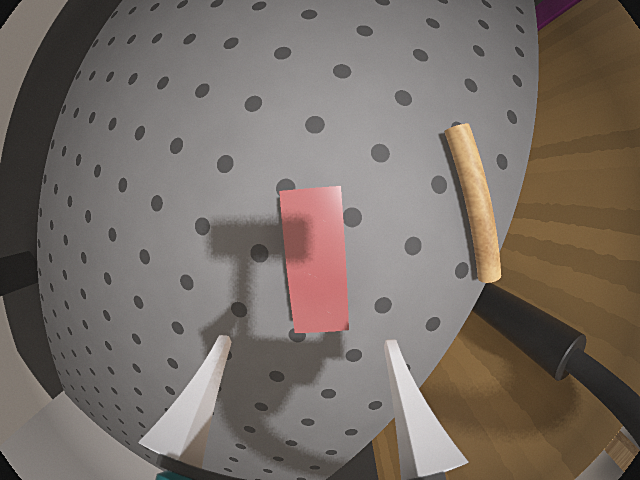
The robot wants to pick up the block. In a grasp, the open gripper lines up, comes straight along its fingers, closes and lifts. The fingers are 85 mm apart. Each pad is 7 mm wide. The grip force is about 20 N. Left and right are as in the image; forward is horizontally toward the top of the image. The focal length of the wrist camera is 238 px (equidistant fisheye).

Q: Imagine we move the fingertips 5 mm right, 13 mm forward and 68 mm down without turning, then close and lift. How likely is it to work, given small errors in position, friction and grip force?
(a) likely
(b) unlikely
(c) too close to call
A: a

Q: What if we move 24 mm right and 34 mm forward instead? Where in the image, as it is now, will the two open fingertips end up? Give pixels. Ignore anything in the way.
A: (266, 284) and (434, 283)

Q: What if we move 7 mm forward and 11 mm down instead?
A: (235, 319) and (381, 322)
